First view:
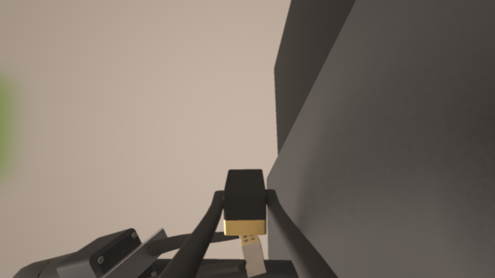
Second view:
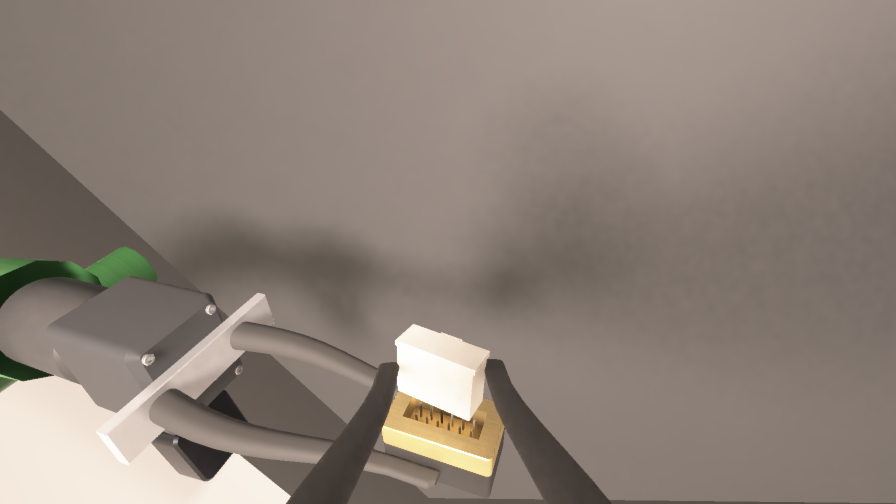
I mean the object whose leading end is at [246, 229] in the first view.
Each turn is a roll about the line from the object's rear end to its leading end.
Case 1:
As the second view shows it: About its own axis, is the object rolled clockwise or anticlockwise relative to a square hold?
Clockwise
